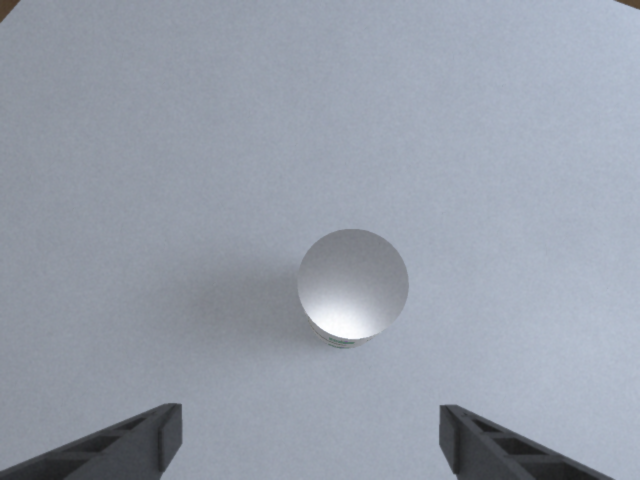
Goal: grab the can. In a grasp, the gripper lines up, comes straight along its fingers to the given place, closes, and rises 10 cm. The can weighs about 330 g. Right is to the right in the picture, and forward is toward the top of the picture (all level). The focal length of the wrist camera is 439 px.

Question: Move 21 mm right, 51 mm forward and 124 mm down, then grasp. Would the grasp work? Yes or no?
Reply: Yes

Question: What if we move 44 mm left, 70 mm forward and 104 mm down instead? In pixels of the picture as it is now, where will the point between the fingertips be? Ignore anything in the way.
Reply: (242, 275)

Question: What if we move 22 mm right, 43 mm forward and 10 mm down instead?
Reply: (373, 295)

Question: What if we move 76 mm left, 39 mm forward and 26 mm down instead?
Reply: (122, 310)

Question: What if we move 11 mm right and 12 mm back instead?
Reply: (346, 467)

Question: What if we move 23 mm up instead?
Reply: (307, 434)

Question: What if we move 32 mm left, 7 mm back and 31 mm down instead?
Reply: (229, 434)

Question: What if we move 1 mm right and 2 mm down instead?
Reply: (312, 423)
